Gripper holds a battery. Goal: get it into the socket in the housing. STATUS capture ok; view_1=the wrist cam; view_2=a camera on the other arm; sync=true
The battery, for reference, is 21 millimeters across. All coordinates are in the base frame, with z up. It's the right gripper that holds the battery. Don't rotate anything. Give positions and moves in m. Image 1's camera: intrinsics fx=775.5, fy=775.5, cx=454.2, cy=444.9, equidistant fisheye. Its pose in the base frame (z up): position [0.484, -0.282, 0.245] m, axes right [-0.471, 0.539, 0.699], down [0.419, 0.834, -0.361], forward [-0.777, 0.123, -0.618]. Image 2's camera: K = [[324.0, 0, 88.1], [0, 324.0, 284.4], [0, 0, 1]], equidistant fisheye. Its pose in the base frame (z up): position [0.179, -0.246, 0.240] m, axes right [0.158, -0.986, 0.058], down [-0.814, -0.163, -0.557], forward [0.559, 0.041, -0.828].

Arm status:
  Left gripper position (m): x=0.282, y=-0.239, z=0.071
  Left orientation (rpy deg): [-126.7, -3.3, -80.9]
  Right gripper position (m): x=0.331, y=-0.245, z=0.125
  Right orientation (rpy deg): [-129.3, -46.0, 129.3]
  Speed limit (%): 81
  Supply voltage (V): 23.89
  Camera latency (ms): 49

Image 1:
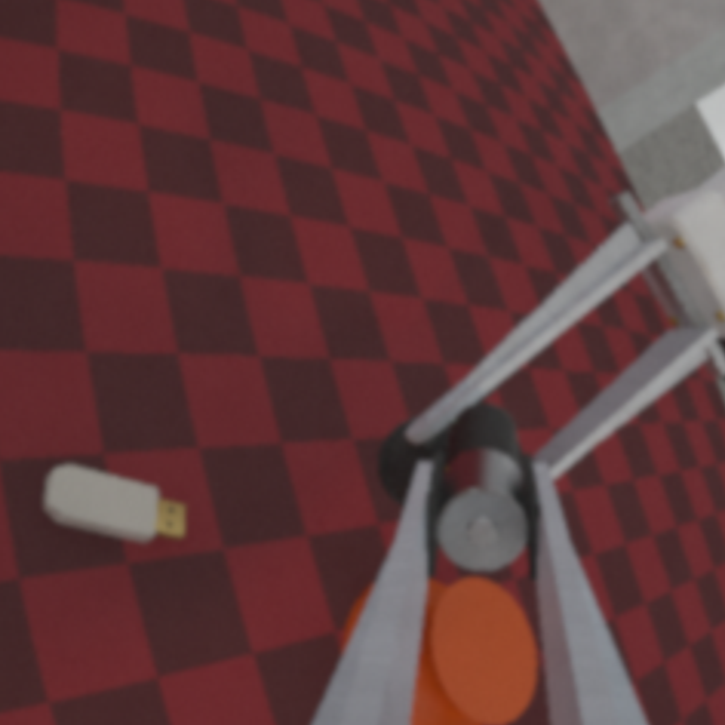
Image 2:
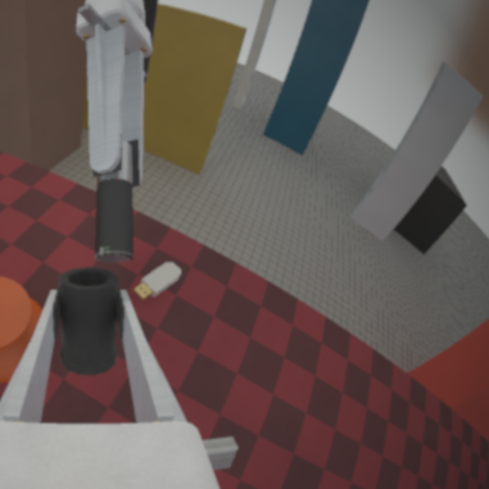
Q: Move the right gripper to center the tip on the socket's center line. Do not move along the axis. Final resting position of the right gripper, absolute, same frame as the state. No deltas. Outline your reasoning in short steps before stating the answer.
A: Now at x=0.331, y=-0.245, z=0.125
Move by x=0.001, y=0.014, z=-0.003
x: 0.331 + 0.001 = 0.332
y: -0.245 + 0.014 = -0.231
z: 0.125 - 0.003 = 0.122
Answer: x=0.332, y=-0.231, z=0.122

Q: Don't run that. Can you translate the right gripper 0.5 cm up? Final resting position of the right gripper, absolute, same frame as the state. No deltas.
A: x=0.331, y=-0.245, z=0.130
